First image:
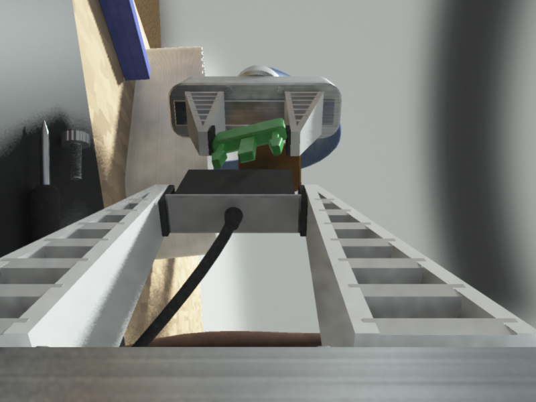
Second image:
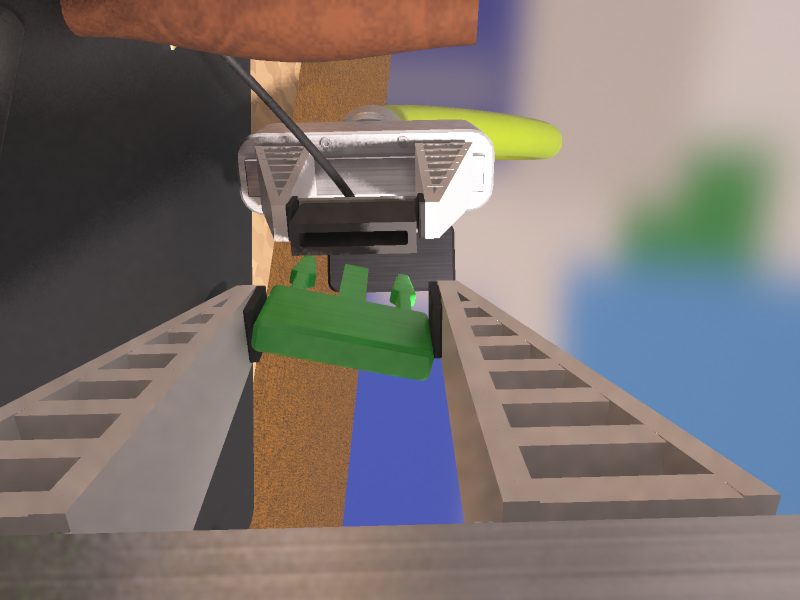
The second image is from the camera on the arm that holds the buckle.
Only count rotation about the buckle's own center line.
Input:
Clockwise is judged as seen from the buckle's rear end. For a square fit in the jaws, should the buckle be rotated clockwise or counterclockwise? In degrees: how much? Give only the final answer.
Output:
13.3° counterclockwise
